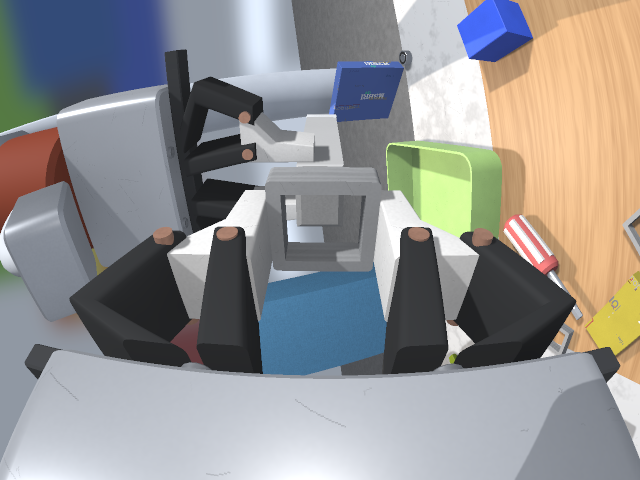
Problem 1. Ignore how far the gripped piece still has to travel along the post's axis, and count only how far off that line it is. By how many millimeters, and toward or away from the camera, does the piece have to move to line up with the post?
9.0 mm away from the camera.
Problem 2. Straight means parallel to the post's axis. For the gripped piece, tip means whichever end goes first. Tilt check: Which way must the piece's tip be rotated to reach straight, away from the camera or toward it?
The tip must be rotated 3.4° away from the camera.
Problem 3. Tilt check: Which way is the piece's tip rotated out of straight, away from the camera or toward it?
The tip is rotated 3.4° toward the camera.
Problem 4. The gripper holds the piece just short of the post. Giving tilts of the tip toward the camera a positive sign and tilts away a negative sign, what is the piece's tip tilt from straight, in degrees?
+3.4°
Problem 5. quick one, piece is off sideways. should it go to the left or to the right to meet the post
to the left
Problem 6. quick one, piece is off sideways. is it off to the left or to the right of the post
to the right
